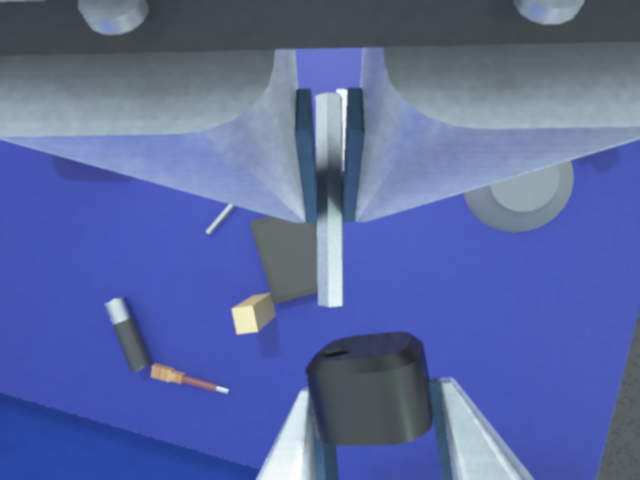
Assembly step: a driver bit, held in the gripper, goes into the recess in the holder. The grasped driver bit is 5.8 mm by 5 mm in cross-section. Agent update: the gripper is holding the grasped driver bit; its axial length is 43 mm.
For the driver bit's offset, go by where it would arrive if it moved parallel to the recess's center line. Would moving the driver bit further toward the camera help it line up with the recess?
No

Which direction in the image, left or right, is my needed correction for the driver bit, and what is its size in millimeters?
Left, 1 mm

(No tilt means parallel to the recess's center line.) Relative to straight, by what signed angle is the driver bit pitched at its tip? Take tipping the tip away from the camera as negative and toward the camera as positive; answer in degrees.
-7°

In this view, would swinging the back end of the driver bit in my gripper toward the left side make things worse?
No

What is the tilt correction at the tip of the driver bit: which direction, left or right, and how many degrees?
Right, 9°

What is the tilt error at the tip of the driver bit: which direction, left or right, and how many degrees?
Left, 9°
